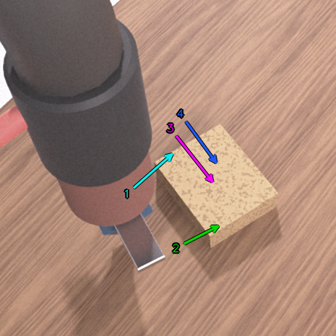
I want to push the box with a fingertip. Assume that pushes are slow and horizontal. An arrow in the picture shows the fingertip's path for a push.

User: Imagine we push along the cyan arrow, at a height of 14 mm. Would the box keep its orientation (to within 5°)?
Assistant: No.
